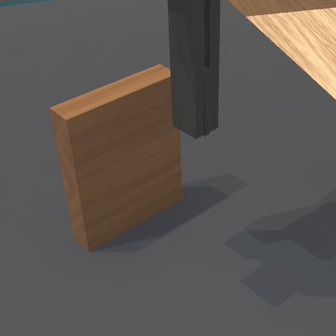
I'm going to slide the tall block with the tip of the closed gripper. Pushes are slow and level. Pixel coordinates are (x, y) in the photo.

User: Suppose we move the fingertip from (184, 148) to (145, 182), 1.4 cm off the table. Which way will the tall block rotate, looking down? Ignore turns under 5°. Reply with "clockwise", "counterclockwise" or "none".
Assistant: none
